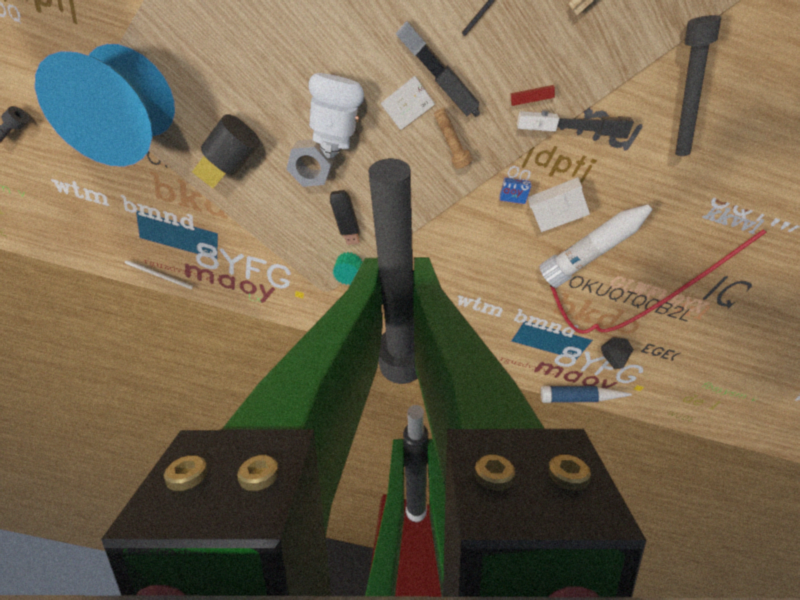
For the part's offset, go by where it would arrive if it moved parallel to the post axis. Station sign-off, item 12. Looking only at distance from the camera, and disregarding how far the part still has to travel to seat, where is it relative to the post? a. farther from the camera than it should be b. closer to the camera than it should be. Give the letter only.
a

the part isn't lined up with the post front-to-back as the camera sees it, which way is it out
back, away from the camera

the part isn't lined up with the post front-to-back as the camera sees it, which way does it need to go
forward, toward the camera

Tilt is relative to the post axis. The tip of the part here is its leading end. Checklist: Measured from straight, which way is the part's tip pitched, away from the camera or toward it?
The tip is pitched 4.7° away from the camera.

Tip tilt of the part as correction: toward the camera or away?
As correction, the tip should be tilted 4.7° toward the camera.

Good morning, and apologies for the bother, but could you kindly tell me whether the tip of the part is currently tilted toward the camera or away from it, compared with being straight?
Away

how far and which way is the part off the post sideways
4.9 mm left

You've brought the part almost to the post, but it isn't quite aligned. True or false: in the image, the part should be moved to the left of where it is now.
False
